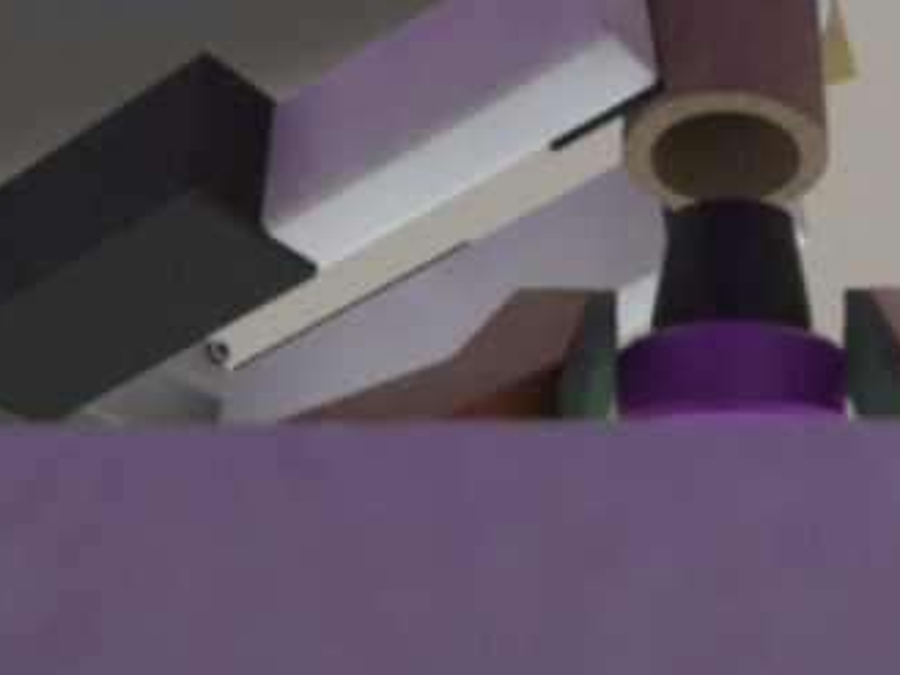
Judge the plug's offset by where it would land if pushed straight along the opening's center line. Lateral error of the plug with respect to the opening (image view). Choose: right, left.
Right
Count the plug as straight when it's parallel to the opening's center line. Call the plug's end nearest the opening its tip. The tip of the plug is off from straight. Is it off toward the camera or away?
toward
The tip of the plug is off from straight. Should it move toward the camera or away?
away
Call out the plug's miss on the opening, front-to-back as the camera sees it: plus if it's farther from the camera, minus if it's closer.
-6 mm
